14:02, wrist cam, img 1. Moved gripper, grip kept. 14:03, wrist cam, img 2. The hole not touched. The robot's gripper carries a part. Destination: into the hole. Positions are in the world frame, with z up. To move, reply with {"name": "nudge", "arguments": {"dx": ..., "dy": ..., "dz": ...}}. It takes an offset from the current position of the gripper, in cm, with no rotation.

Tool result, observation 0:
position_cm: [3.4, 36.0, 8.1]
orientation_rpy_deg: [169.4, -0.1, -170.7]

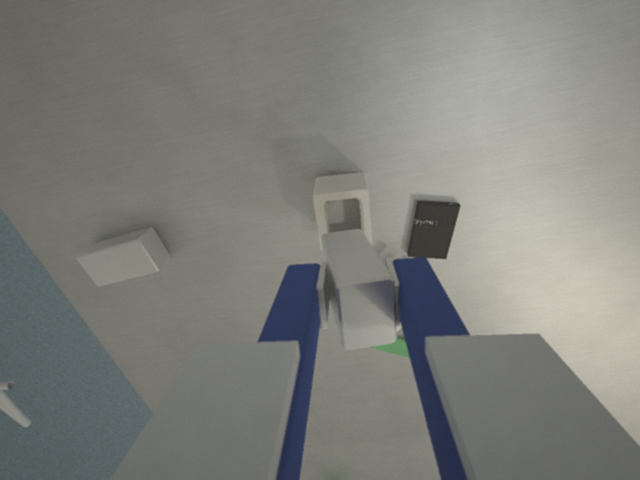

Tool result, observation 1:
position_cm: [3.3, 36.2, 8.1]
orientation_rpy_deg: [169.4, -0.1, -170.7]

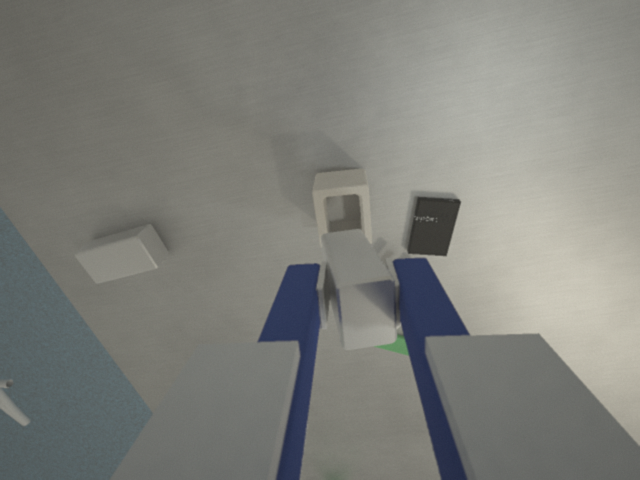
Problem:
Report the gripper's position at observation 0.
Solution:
[3.4, 36.0, 8.1]
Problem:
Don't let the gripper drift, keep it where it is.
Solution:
{"name": "nudge", "arguments": {"dx": 0.0, "dy": 0.0, "dz": 0.0}}
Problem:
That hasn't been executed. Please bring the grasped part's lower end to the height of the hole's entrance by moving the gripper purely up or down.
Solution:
{"name": "nudge", "arguments": {"dx": 0.0, "dy": 0.0, "dz": -3.7}}
